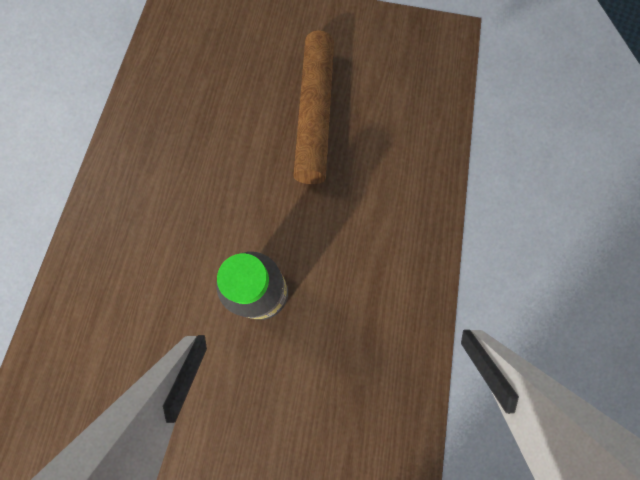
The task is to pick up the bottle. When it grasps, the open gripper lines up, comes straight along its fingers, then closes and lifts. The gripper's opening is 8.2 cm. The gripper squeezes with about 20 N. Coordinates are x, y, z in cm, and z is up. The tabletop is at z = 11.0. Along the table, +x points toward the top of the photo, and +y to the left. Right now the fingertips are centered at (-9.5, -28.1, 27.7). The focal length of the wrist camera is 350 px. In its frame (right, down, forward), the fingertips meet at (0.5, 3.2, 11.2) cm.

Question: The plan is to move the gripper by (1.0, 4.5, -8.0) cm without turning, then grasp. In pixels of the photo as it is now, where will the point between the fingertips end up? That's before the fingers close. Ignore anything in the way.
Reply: (243, 316)

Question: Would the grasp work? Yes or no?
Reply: No
